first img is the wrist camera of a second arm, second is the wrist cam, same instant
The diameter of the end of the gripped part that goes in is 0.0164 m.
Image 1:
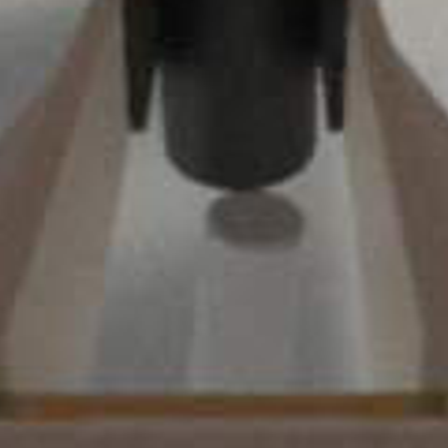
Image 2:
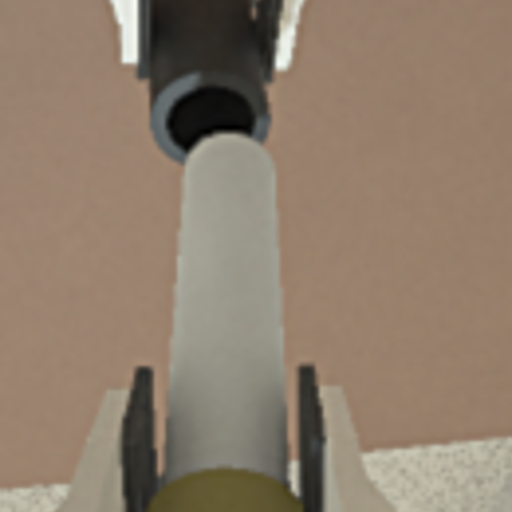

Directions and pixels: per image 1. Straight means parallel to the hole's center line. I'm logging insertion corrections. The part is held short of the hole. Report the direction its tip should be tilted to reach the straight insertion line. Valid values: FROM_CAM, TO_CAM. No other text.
TO_CAM
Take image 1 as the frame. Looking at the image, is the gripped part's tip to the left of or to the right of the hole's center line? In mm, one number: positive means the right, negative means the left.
2
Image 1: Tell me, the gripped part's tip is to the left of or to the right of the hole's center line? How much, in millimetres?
2 mm right
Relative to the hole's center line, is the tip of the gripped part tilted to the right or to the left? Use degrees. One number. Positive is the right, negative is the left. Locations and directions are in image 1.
6
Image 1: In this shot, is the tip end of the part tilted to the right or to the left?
It's tilted to the right.
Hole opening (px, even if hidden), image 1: (240, 139)
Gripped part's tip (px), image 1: (256, 215)
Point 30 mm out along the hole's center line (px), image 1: (241, 285)
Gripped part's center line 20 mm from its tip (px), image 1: (245, 320)
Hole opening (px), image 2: (210, 123)
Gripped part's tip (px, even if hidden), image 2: (229, 171)
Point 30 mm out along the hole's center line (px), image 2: (222, 230)
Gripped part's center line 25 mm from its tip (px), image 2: (228, 250)
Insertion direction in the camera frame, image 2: [-0.10, -0.76, 0.65]
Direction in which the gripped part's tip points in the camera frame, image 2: [-0.03, -0.65, 0.76]
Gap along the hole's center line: 15 mm
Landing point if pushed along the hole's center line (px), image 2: (223, 121)
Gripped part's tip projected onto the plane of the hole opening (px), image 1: (256, 141)
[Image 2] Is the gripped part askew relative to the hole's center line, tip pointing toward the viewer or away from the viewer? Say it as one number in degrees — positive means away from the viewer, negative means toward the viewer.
9
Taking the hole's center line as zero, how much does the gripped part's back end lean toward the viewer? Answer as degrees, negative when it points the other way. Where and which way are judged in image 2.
9
